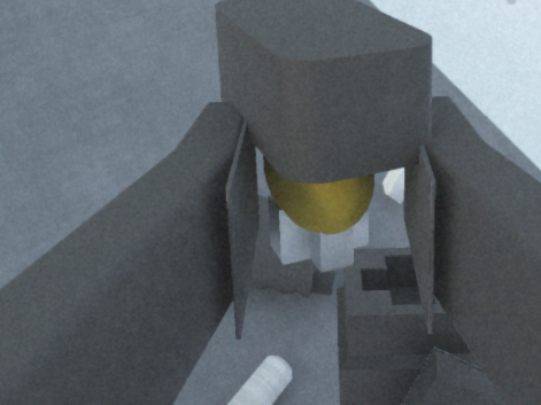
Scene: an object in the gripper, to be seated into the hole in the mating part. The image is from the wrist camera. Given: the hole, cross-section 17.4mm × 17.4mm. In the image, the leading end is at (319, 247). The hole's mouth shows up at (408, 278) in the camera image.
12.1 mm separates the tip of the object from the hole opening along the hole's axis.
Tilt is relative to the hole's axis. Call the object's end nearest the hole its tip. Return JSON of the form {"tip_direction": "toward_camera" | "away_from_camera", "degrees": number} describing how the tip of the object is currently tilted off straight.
{"tip_direction": "away_from_camera", "degrees": 3}

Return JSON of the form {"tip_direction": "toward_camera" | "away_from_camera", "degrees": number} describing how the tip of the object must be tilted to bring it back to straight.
{"tip_direction": "toward_camera", "degrees": 3}

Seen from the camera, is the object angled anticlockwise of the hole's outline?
Yes

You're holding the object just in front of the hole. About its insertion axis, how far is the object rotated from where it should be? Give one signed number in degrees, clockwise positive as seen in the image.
-22°

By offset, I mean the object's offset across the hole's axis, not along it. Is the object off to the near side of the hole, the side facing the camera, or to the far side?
near

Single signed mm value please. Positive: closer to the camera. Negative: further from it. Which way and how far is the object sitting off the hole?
10.9

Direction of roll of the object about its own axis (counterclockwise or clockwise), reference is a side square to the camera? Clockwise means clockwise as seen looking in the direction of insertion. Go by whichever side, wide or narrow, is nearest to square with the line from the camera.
Counterclockwise

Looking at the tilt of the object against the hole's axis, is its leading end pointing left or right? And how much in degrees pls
0°

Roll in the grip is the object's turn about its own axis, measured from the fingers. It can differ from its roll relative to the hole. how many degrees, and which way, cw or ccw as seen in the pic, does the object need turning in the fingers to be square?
22° cw

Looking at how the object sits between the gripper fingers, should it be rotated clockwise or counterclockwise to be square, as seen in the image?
Clockwise

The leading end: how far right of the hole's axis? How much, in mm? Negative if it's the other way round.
-15.7

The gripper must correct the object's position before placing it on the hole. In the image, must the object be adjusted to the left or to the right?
To the right
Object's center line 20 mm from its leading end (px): (316, 138)
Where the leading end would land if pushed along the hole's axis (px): (321, 310)
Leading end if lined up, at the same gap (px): (408, 218)
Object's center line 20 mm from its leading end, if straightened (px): (316, 135)
